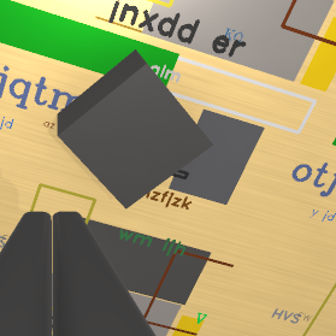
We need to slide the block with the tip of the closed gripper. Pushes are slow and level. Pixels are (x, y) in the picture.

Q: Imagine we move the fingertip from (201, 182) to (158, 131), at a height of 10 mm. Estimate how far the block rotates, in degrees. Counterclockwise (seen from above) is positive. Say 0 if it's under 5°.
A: 8
